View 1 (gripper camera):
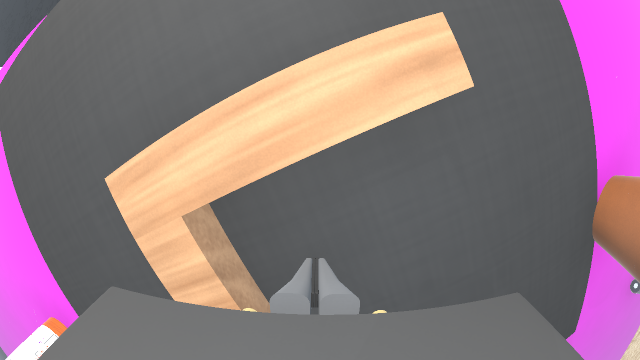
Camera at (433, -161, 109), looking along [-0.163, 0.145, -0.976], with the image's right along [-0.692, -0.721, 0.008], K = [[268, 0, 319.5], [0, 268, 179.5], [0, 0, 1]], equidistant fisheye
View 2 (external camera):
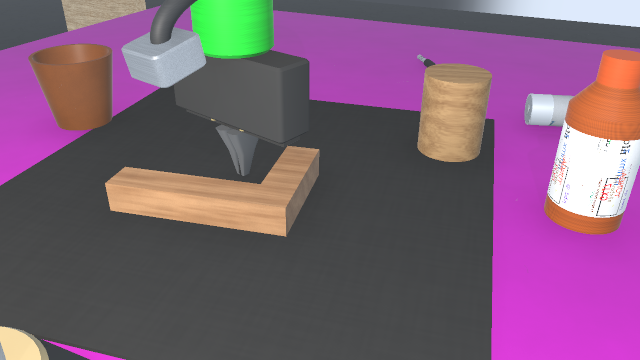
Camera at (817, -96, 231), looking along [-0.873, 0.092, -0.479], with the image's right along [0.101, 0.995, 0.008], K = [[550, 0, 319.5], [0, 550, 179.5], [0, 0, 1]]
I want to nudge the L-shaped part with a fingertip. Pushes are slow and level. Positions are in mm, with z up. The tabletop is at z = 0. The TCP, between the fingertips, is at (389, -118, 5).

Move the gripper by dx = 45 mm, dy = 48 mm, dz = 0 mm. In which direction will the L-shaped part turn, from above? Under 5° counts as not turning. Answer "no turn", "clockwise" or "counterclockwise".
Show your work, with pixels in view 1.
The push goes from (315, 264) to (180, 257).
In view 1, it goes mostly left.
The center of mass is at (246, 188). Projected to the push's height, it's at (250, 183).
The push's line passes below the center of mass.
Pushing left, below the center of mass, turns it clockwise.
Answer: clockwise
